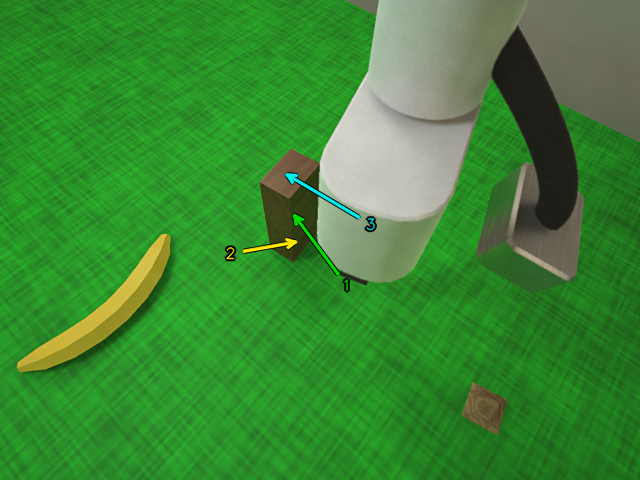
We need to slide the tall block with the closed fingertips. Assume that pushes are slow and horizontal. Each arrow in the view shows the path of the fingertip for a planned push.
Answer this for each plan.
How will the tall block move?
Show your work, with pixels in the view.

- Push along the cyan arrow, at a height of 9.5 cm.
Center of mass: (292, 210)
Path: (358, 217) to (287, 174)
The push is 9.5 cm up, and the edge of the base is 1.4 cm past the center of mass.
Tipping takes table friction over about 0.1, and most tables have more.
Answer: It starts to tip over.
